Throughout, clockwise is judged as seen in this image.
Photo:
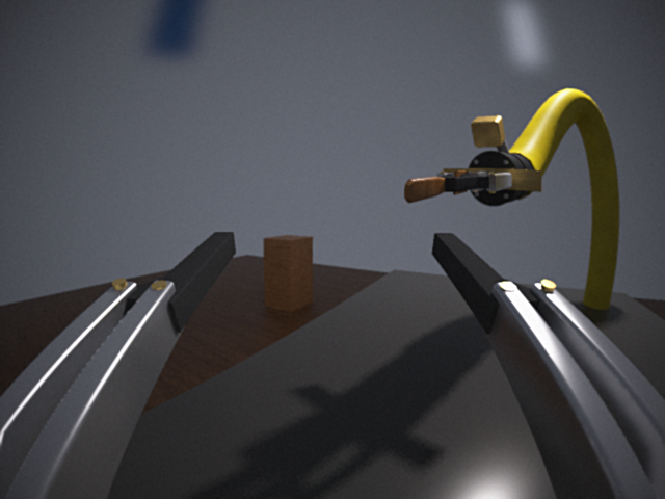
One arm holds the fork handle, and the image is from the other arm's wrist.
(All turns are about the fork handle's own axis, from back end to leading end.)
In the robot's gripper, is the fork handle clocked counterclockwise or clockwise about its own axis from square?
clockwise

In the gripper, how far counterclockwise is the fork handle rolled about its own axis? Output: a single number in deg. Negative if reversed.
-5
